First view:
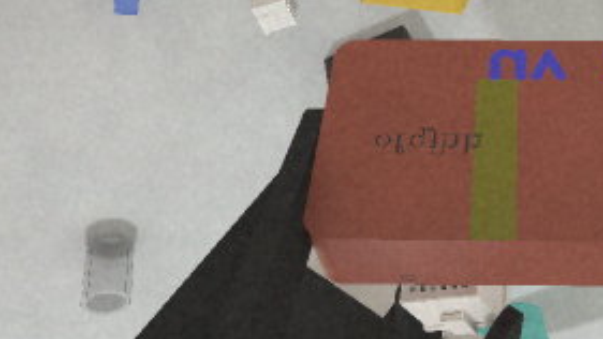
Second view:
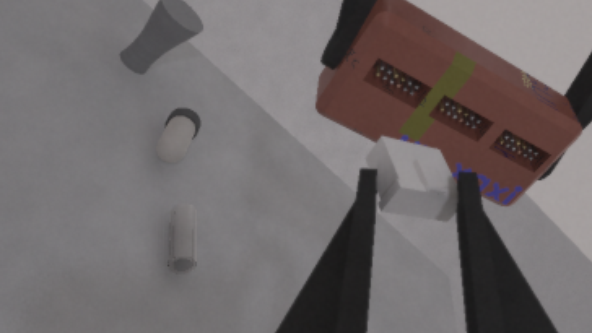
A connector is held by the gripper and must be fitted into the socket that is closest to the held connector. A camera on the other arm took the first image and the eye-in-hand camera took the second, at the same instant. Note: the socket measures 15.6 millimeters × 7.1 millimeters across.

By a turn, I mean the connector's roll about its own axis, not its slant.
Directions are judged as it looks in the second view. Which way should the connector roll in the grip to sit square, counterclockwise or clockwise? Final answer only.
counterclockwise
